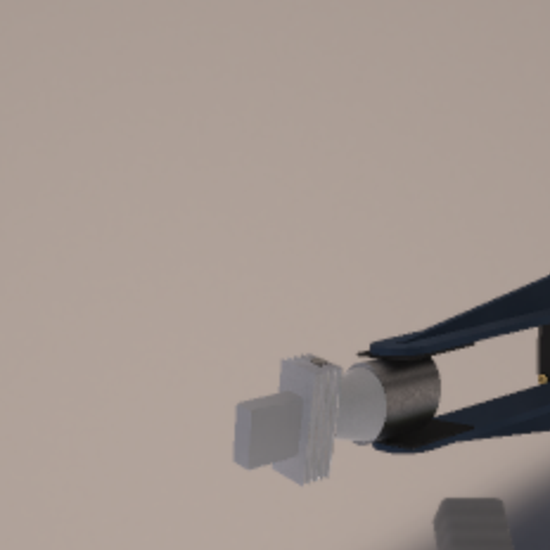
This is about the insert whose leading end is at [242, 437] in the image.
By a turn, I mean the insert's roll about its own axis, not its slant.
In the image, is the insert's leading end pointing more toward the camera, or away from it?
Toward
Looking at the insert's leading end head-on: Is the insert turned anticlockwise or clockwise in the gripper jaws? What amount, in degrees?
Clockwise, 12°
